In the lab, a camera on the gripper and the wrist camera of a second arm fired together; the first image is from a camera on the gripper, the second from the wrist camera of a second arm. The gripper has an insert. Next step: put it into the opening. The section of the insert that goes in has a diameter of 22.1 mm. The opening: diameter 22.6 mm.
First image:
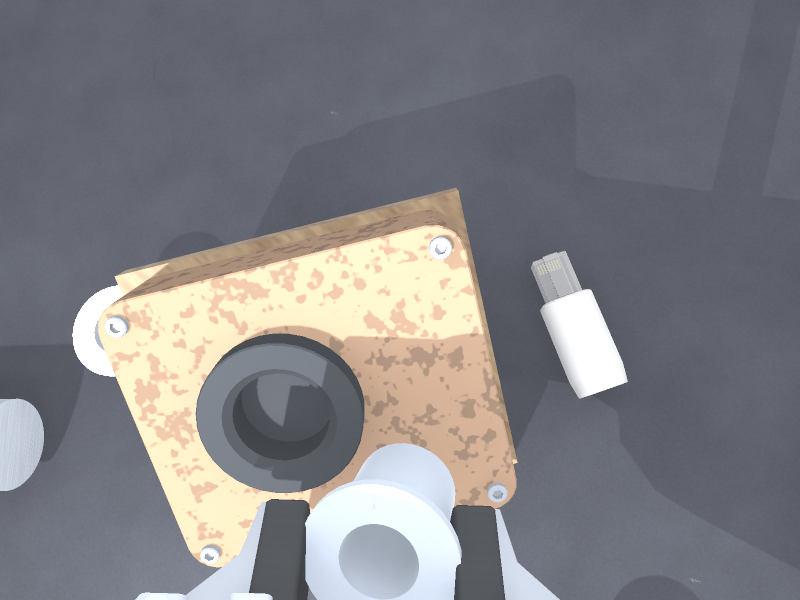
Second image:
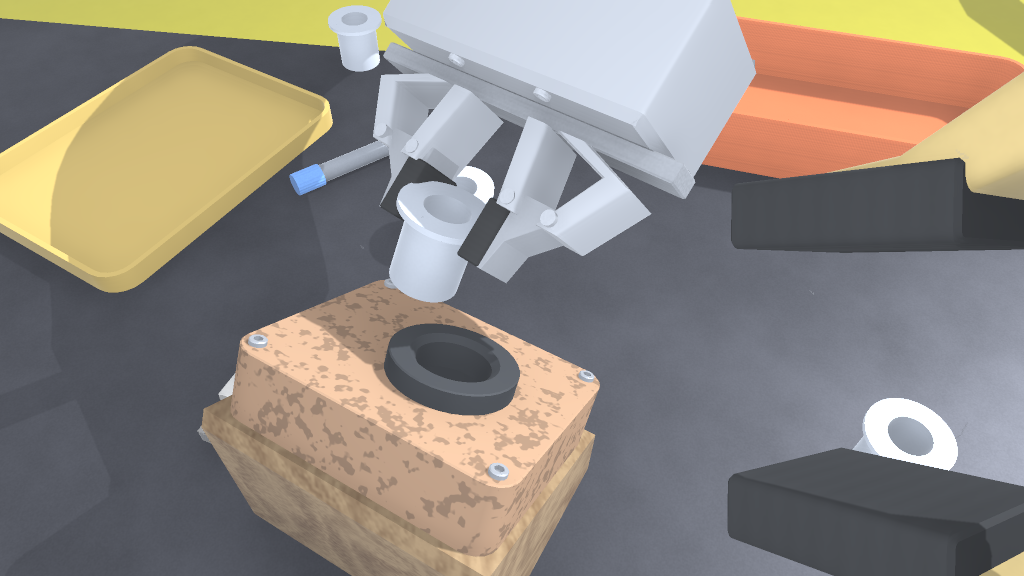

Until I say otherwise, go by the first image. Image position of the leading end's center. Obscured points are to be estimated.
(405, 490)

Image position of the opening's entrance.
(279, 422)

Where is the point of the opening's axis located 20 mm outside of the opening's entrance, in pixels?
(260, 471)

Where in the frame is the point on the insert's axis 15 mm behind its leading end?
(391, 526)

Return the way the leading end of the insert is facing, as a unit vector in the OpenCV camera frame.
[0.19, -0.17, 0.97]

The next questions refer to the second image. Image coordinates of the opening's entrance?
(455, 356)

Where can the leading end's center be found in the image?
(423, 279)

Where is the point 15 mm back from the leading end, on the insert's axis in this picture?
(436, 241)

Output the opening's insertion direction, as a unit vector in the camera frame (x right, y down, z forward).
[-0.27, 0.89, 0.38]

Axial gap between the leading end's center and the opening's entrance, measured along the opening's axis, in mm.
9 mm

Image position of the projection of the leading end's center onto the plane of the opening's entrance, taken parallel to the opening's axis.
(417, 304)

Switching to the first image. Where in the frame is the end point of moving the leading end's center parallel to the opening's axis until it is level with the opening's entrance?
(405, 467)

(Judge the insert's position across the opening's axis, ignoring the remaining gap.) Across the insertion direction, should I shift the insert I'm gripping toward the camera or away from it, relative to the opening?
I should shift it toward the camera.

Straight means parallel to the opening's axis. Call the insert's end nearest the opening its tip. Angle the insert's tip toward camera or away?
toward

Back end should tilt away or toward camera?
away

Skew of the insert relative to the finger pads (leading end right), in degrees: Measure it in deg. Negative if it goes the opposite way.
12
